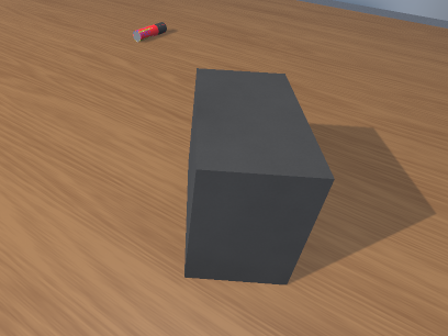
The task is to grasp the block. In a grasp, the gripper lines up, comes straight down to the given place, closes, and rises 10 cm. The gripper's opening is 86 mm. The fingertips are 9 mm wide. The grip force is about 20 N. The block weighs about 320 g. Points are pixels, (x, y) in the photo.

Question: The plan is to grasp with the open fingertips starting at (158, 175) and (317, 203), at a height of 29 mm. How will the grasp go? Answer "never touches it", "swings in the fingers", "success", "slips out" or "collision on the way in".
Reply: success
